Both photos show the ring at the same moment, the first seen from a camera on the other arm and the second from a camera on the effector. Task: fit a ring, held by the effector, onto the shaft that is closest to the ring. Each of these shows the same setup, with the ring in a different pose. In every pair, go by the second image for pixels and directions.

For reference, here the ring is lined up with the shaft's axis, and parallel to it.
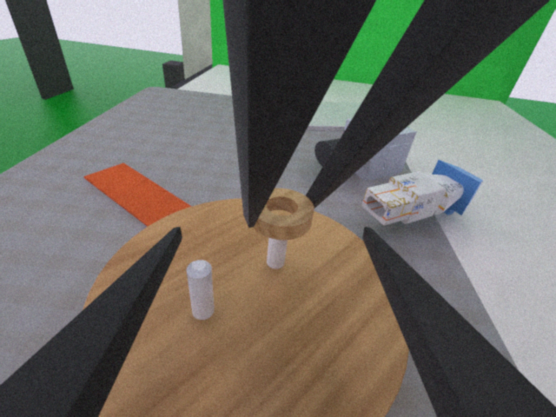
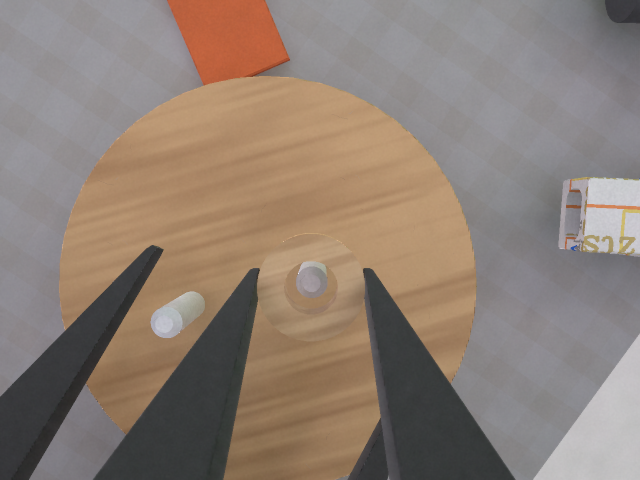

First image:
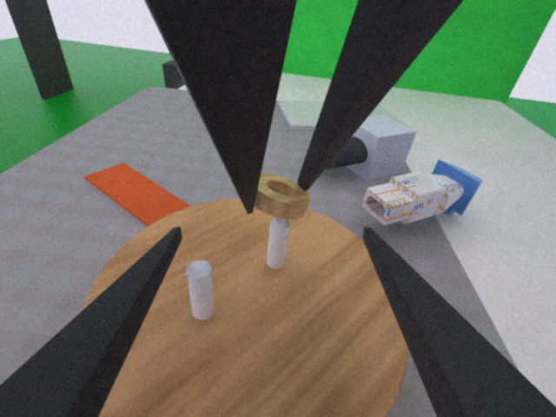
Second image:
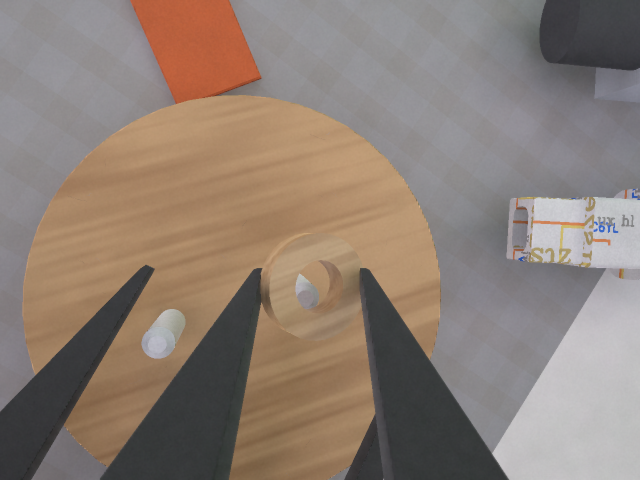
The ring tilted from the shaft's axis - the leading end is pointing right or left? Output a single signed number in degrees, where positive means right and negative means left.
-17

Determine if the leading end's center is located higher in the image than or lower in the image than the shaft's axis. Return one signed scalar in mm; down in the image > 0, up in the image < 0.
-4.9
